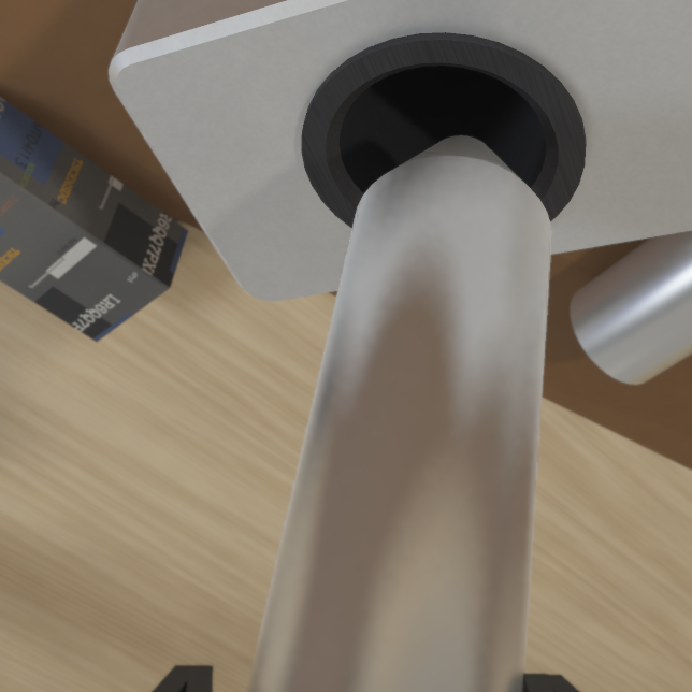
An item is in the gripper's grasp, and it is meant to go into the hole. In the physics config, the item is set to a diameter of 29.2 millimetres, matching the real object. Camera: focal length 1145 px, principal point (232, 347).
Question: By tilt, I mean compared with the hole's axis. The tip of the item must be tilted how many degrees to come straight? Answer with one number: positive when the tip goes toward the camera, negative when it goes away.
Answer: +2°
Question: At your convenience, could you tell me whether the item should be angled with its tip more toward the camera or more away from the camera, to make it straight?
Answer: Toward
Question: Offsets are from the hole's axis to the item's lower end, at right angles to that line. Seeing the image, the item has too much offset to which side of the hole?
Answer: The right
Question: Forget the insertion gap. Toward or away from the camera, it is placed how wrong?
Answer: Too much toward the camera
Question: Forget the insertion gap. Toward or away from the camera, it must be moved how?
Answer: Away from the camera
